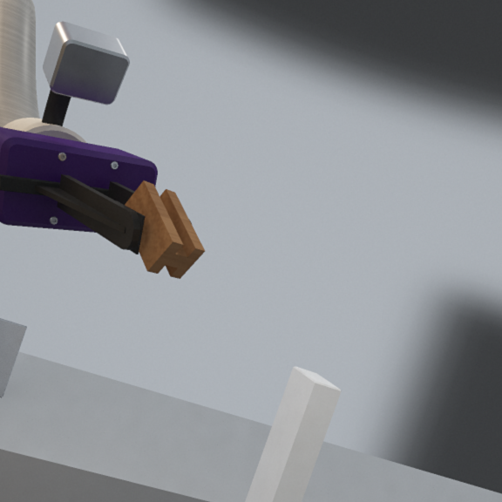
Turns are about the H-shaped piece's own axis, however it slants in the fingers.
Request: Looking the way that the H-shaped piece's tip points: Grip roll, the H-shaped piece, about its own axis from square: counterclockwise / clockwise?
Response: counterclockwise
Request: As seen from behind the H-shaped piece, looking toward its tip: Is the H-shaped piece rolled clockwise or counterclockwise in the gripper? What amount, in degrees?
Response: counterclockwise, 13°
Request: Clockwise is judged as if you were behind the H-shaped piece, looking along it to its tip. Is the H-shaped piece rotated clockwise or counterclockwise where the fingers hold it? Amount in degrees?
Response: counterclockwise, 13°
